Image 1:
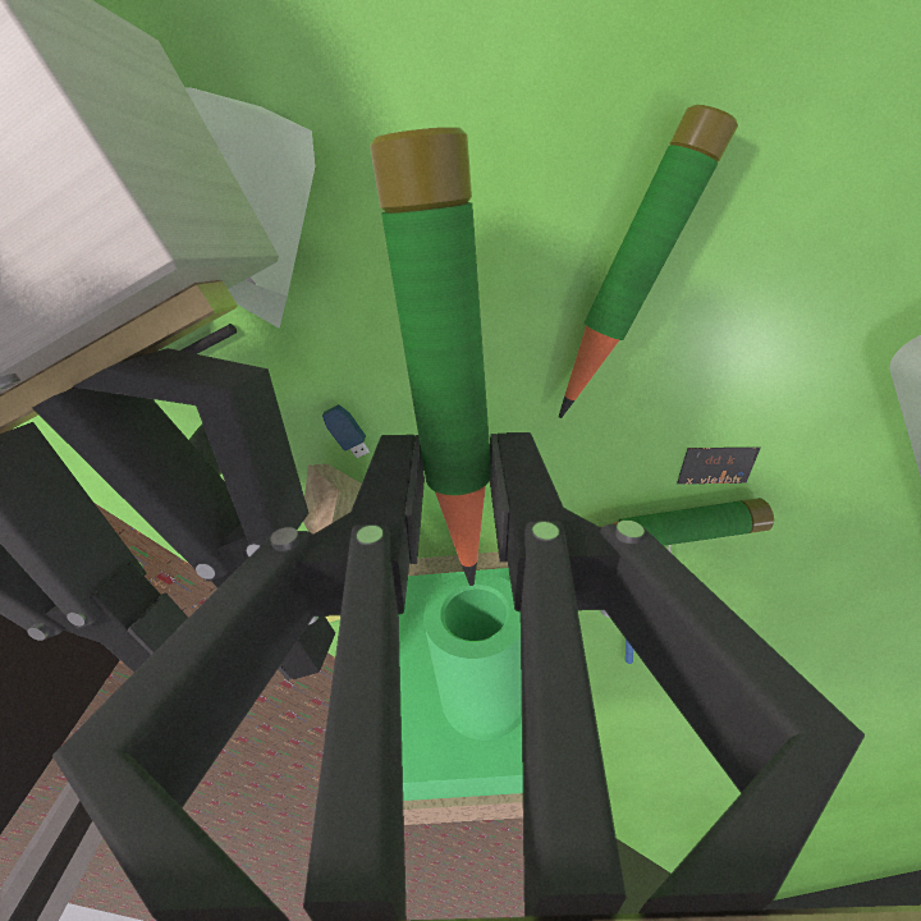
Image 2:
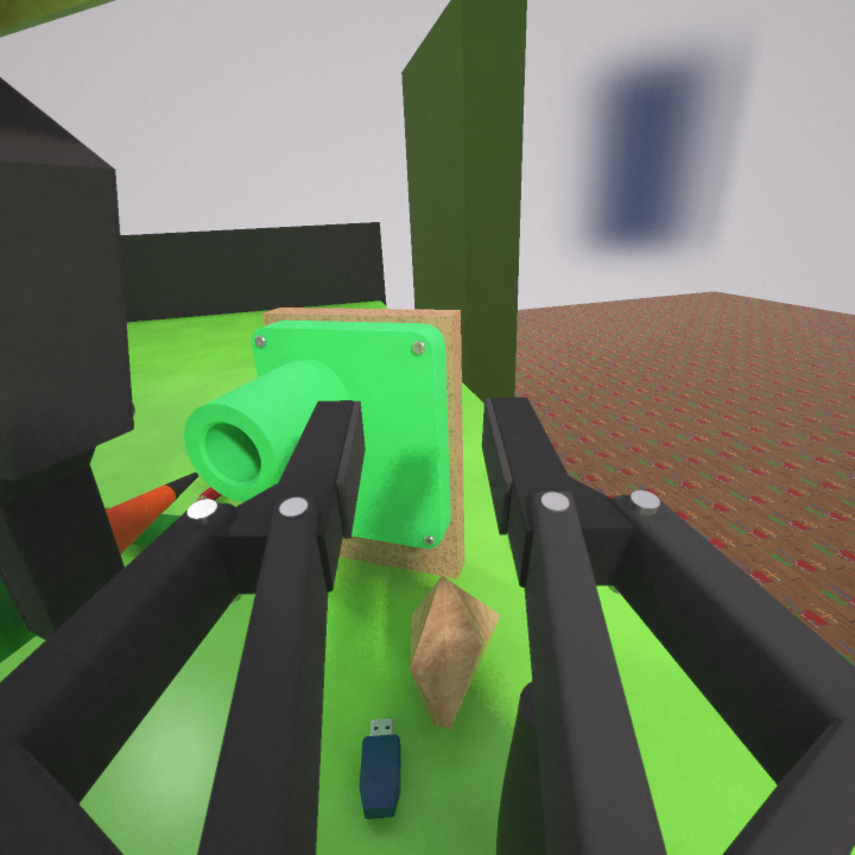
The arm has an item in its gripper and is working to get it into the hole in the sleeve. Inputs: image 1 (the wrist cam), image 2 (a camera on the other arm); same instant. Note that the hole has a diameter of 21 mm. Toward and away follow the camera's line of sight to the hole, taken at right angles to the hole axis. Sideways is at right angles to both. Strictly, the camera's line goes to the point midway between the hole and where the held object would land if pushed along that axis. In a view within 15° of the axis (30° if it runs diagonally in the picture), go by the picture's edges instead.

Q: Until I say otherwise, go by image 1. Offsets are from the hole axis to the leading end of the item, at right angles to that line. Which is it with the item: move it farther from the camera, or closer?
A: Move it farther from the camera, 0.8 mm.
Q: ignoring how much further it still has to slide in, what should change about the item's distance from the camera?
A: make it farther
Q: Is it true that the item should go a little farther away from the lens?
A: Yes
